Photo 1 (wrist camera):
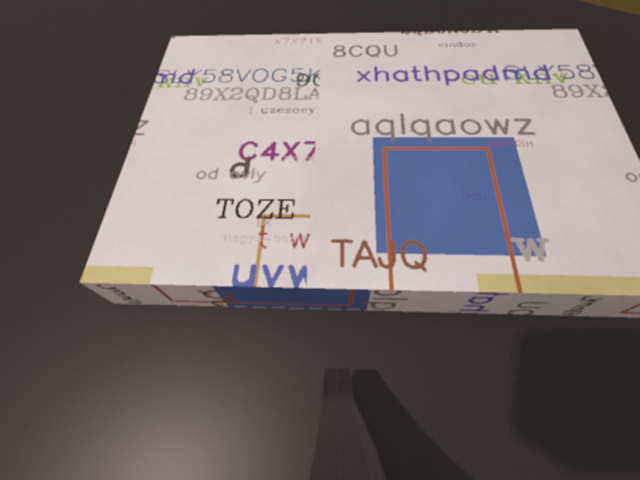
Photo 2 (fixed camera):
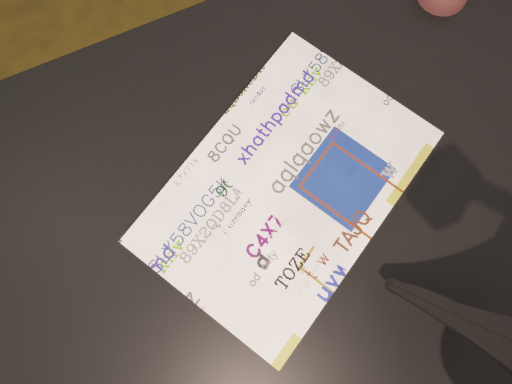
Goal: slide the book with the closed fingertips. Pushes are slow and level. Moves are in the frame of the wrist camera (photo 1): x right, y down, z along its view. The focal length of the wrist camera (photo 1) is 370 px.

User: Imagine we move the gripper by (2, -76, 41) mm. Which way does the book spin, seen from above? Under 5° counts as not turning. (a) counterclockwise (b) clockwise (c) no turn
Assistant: b

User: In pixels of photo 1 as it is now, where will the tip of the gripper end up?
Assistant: (336, 170)

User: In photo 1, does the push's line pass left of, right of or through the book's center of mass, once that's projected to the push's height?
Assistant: Left of it
